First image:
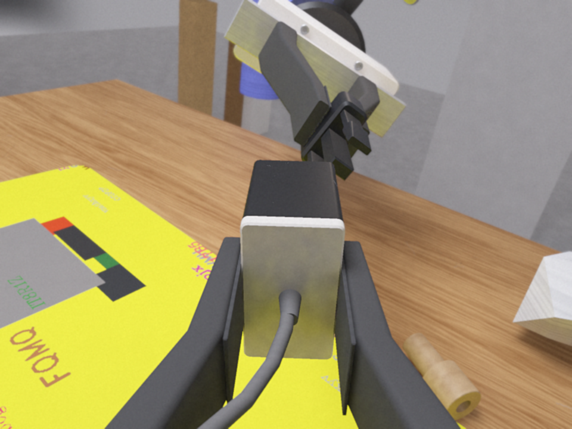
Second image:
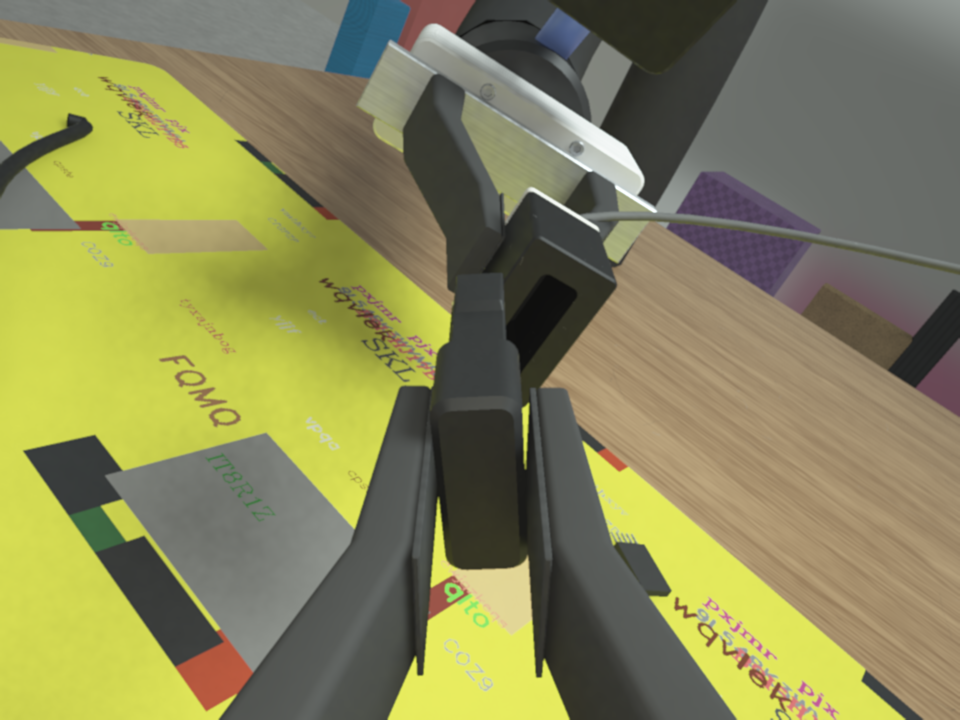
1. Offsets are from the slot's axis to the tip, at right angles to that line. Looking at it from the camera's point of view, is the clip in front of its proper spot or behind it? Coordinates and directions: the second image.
front
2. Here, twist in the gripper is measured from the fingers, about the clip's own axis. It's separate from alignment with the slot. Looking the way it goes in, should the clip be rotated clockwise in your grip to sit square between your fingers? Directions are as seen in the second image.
Yes
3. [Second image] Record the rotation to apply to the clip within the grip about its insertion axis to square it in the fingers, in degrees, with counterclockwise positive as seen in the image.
-4°
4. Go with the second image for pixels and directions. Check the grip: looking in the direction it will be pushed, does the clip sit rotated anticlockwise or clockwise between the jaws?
It sits rotated anticlockwise between the jaws.
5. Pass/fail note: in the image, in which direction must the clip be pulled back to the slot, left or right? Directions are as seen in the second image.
Right
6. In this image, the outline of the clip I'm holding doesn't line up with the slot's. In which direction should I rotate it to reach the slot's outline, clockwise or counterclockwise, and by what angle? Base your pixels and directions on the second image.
Clockwise, 35°.
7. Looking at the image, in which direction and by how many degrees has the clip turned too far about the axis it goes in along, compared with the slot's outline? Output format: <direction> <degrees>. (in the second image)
counterclockwise 35
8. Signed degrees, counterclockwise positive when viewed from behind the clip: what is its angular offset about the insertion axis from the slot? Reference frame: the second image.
+35
